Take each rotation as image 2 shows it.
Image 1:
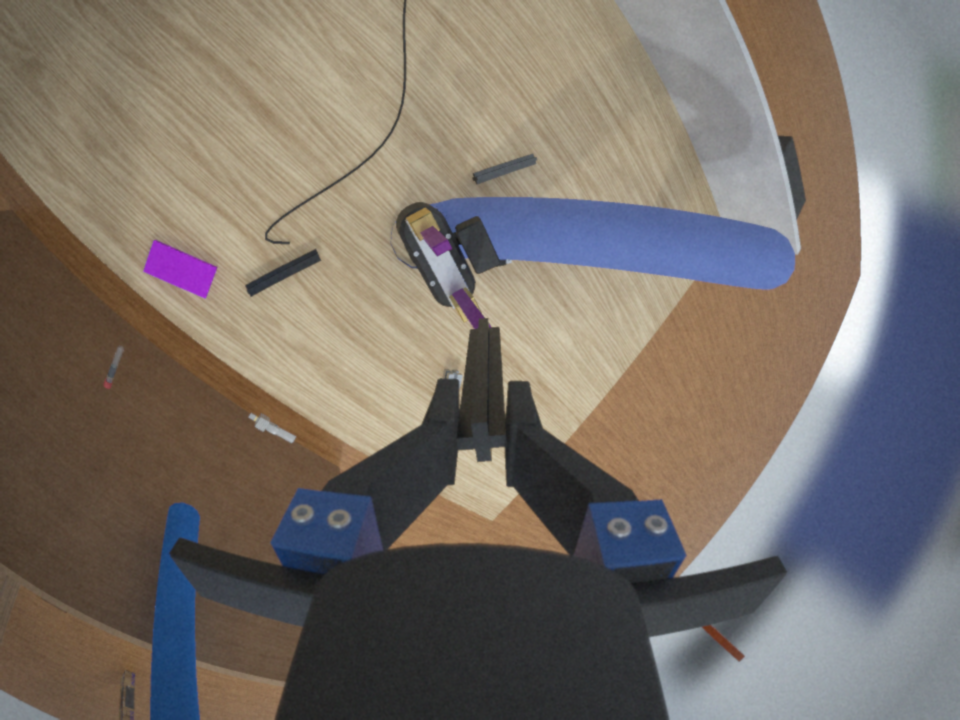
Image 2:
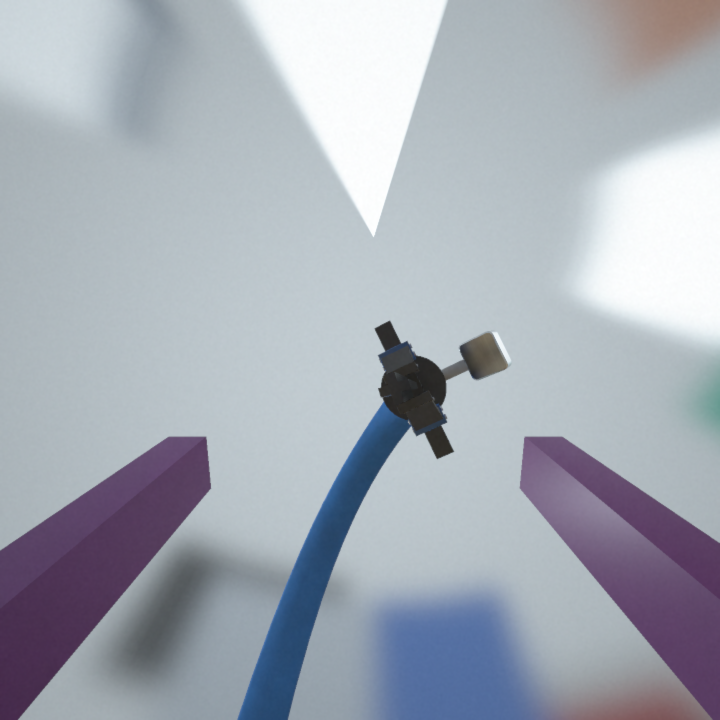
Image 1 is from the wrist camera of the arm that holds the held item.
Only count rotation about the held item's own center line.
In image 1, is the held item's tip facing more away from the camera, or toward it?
away
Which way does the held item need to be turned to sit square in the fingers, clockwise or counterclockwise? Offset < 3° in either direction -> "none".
counterclockwise
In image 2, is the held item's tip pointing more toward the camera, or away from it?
toward
